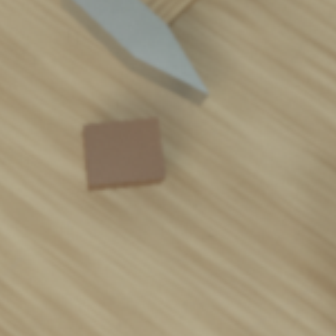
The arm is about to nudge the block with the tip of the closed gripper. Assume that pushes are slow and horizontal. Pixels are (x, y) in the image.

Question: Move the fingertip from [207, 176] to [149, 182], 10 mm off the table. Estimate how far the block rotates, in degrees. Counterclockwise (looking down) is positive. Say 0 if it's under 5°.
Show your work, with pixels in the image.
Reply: In the image, it goes mostly left.
The center of mass is at [122, 155].
The push's line passes below the center of mass.
Pushing left, below the center of mass, turns it clockwise.
Answer: -12
